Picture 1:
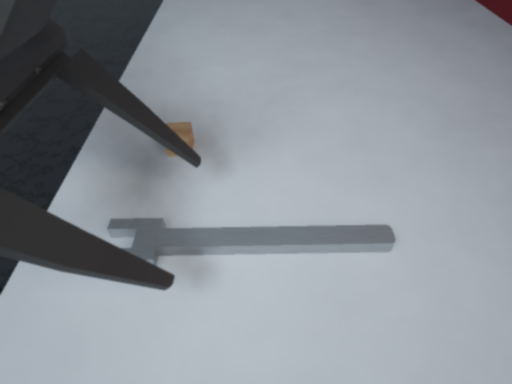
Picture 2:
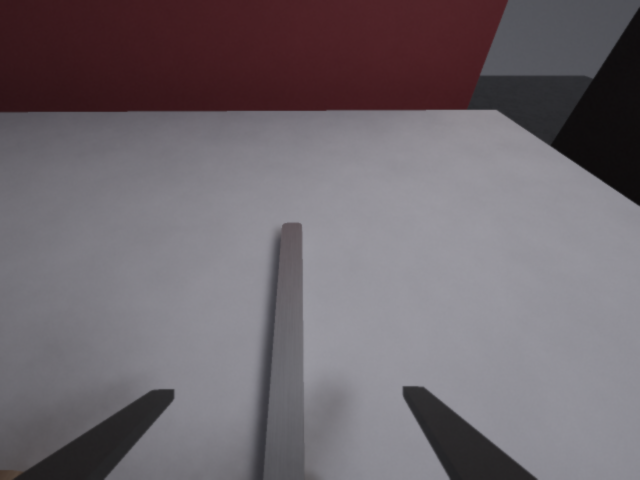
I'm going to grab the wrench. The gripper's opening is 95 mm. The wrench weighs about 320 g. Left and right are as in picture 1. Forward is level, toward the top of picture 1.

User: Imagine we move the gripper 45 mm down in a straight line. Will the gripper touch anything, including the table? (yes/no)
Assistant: yes
